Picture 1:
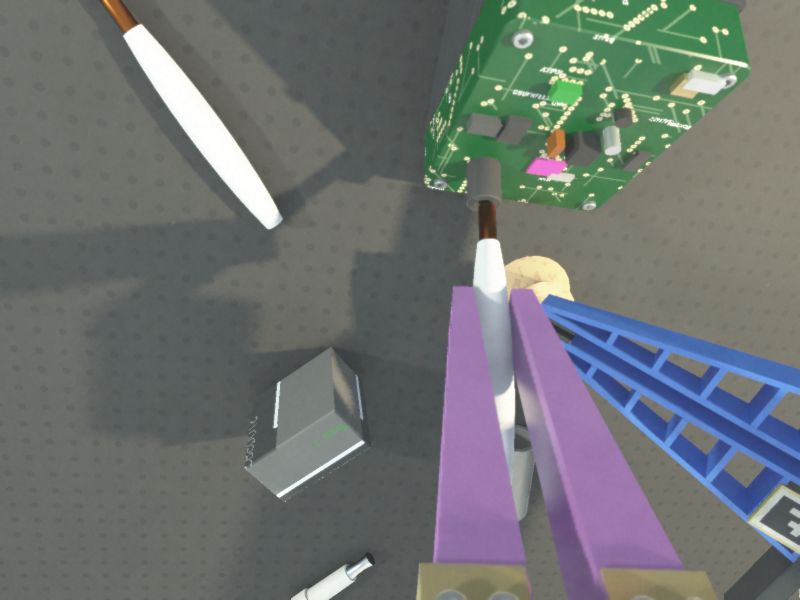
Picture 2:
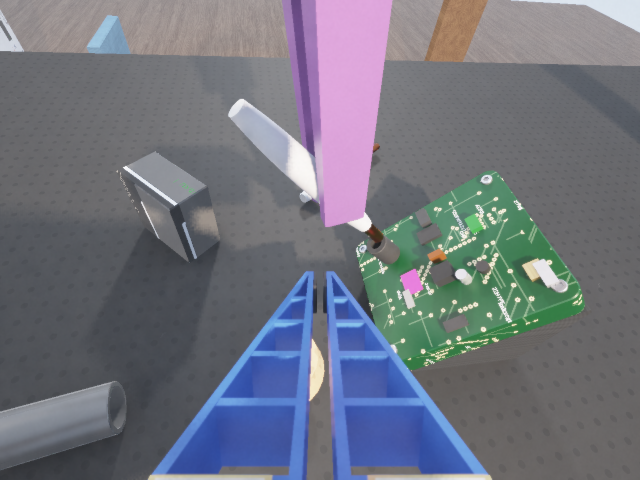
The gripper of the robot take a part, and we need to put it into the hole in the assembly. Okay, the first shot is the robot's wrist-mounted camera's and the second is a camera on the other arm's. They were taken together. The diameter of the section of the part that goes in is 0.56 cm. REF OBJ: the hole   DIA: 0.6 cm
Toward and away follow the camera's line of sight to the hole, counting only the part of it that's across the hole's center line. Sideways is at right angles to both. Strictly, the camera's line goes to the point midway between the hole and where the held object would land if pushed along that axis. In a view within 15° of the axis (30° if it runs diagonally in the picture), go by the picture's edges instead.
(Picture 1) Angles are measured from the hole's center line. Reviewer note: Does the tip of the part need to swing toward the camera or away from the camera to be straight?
The tip needs to swing 2° toward the camera.
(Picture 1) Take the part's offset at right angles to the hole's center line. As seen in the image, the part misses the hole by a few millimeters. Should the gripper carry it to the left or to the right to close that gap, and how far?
To the left, 1 mm
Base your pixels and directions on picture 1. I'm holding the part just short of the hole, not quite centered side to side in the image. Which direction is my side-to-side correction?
Leftward.
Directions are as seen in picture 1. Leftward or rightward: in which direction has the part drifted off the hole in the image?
Rightward
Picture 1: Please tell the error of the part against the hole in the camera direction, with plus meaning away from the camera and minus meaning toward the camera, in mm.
-3 mm
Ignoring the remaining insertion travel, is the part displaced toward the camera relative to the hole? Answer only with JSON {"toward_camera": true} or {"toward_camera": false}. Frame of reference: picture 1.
{"toward_camera": true}
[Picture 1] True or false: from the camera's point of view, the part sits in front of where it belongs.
True
